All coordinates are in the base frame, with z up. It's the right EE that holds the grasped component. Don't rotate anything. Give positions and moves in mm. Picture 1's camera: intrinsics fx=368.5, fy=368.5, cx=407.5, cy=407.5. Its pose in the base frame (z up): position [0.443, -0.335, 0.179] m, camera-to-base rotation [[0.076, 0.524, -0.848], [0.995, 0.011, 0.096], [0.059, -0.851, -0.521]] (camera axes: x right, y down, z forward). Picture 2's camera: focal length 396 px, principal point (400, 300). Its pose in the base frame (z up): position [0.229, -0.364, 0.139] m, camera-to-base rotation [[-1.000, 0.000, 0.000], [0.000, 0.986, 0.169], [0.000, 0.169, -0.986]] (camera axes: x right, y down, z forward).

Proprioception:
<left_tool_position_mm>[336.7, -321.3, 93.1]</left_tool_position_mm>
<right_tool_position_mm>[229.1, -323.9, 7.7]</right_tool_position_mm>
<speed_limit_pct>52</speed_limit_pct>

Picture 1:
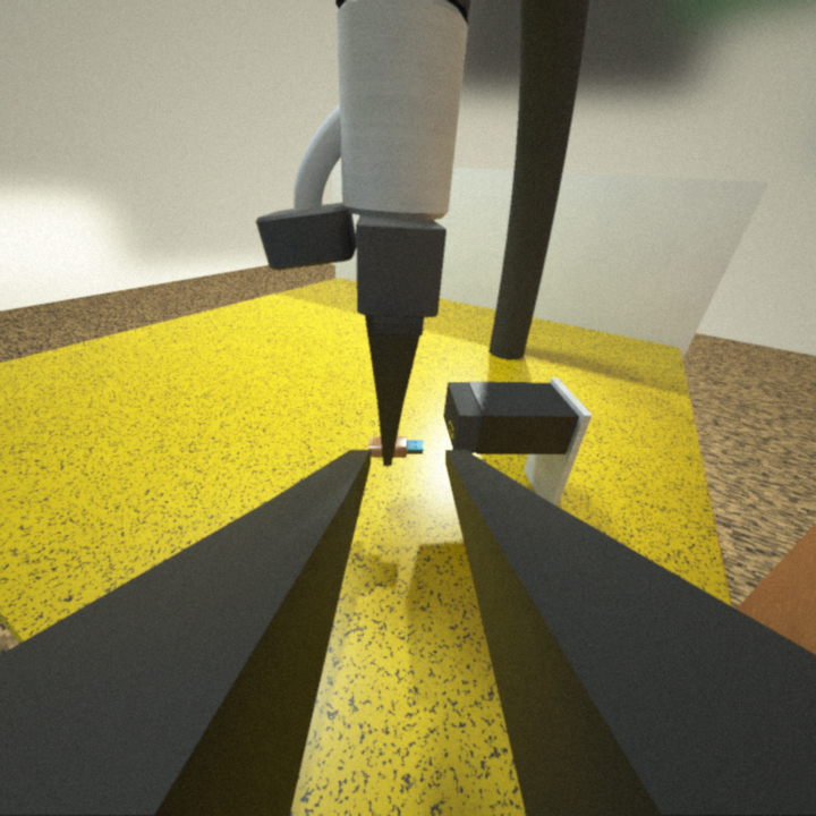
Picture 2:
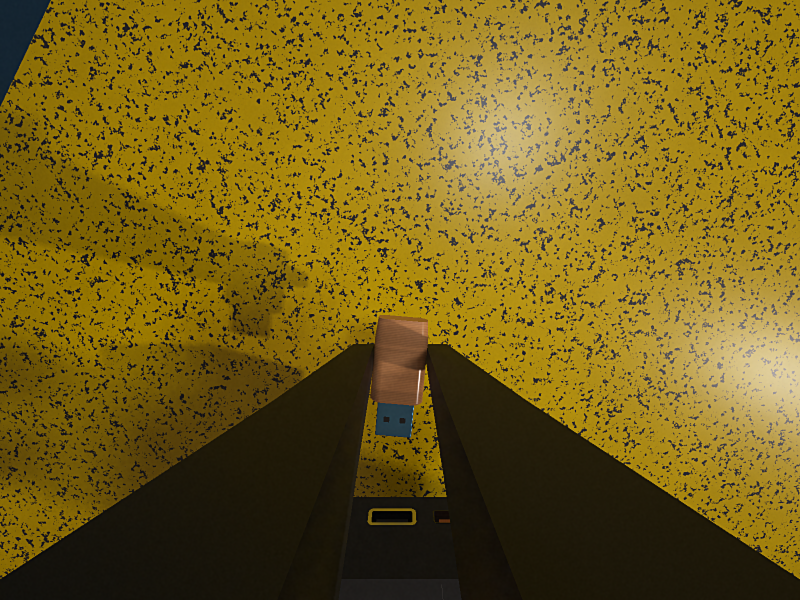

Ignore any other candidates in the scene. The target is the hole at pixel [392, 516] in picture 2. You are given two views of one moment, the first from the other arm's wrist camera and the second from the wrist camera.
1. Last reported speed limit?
52%
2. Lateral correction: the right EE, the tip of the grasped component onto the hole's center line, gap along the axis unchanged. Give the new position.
[229.2, -323.9, 23.5]
